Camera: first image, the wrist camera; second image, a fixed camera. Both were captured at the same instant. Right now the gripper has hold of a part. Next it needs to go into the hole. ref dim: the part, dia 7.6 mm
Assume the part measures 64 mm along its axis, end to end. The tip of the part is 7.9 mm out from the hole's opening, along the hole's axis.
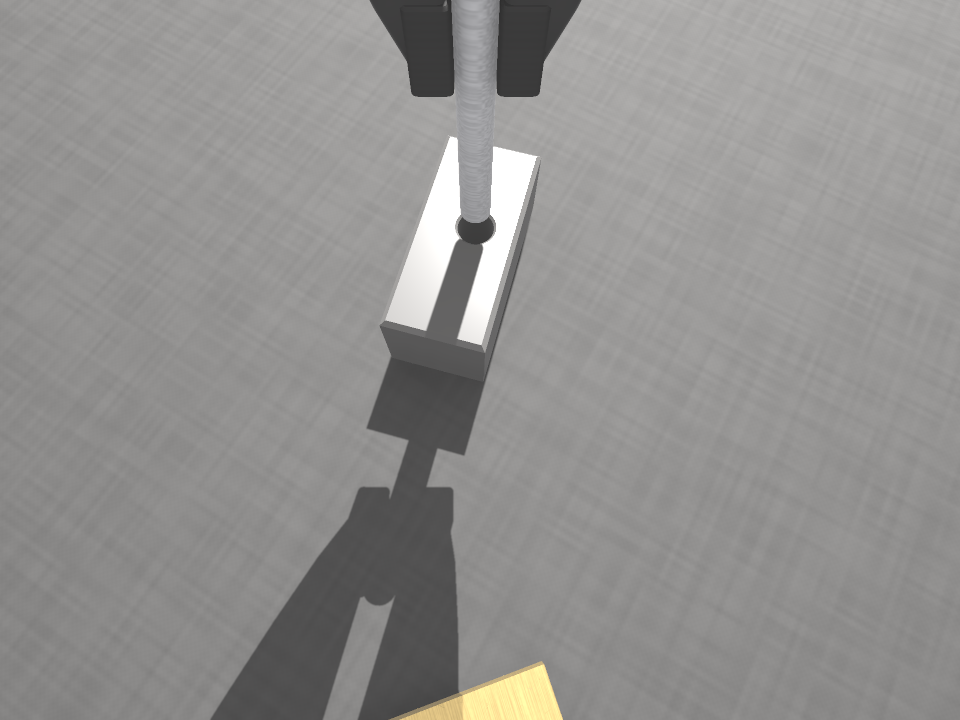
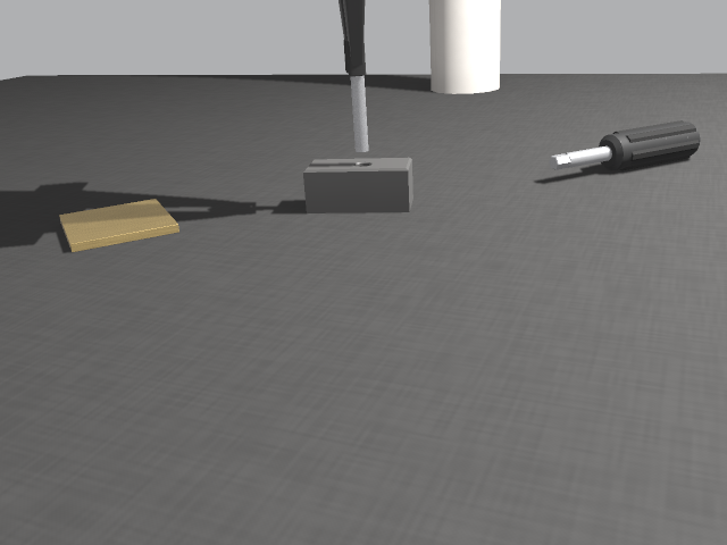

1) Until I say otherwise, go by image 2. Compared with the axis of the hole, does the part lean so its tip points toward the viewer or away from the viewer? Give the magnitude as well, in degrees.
0°
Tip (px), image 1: (475, 210)
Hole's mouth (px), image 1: (475, 226)
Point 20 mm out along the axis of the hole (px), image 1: (476, 180)
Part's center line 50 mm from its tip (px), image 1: (475, 45)
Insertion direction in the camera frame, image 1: [0.00, 0.33, 0.95]
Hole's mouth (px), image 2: (362, 164)
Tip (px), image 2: (362, 150)
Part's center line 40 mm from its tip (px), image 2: (357, 80)
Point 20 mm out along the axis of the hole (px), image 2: (360, 130)
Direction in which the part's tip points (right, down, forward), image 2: [0.06, 0.93, 0.37]
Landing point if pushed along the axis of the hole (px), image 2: (362, 164)
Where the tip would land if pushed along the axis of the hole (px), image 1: (475, 226)
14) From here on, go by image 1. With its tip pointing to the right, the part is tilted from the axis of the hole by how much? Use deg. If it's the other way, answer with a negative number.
0
